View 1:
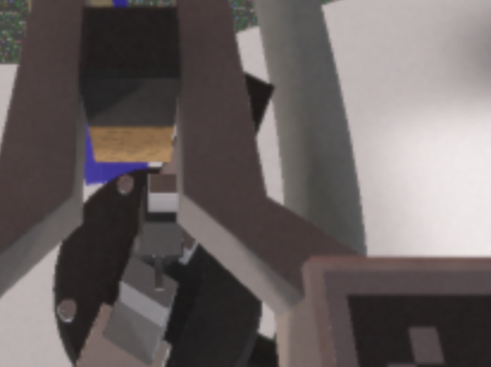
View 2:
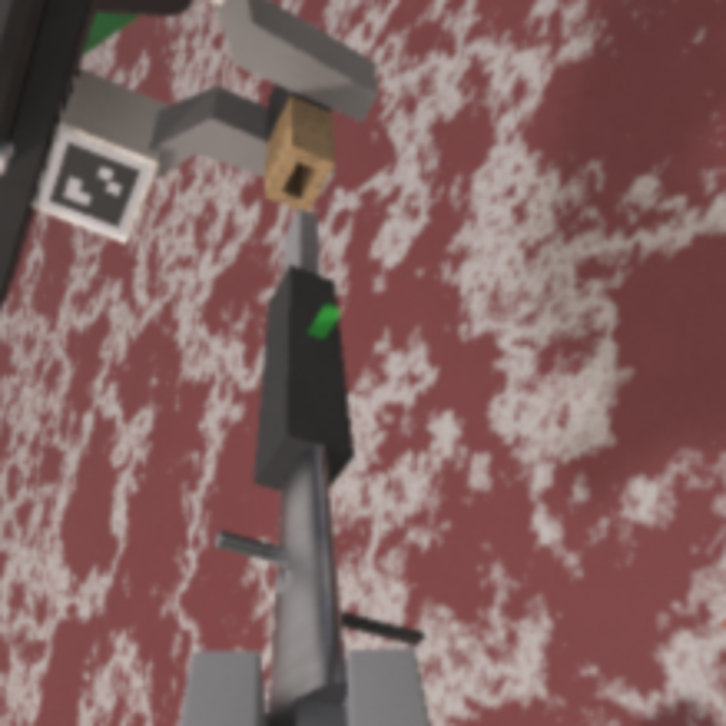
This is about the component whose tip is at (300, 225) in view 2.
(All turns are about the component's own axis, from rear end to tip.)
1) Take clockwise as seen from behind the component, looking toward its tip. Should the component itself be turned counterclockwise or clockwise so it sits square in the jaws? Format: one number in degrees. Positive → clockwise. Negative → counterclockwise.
-26.7

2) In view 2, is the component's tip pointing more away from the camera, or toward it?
away

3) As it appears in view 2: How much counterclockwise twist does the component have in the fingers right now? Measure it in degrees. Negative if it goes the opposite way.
-26.7

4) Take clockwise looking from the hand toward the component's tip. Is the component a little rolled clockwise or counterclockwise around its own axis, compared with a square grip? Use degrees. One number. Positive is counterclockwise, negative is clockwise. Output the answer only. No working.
-26.7
